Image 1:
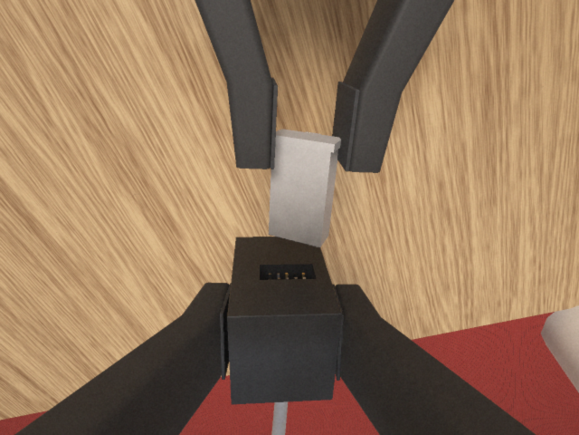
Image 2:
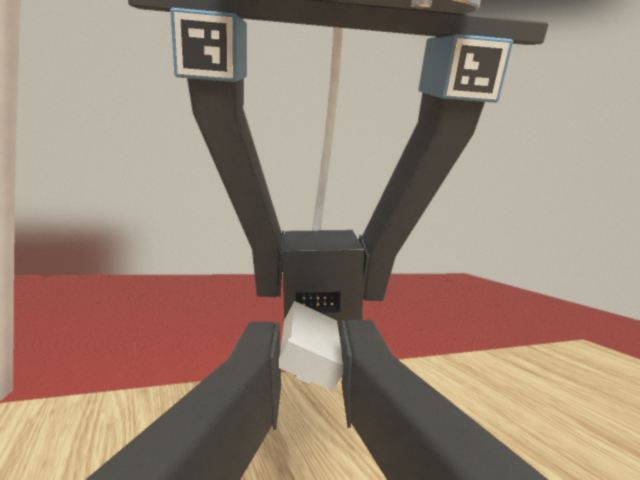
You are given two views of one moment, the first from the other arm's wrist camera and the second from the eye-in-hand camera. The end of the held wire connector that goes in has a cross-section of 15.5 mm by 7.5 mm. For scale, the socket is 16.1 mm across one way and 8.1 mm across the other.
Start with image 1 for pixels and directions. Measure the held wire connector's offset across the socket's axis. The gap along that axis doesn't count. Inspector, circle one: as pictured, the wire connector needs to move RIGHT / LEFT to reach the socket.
Left
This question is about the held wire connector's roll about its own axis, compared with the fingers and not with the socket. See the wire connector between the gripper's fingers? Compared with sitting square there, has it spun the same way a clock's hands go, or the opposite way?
It has spun the same way as a clock's hands, by 27°.
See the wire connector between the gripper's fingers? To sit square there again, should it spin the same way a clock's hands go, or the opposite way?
It should spin the opposite way to a clock's hands, by 27°.
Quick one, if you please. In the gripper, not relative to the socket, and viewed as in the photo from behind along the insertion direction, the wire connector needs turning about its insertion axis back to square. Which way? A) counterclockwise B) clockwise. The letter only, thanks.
A
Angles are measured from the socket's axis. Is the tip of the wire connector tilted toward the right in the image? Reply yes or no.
no
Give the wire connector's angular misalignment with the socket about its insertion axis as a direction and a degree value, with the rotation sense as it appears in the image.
clockwise 27 deg
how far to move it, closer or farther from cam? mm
closer, 1.7 mm
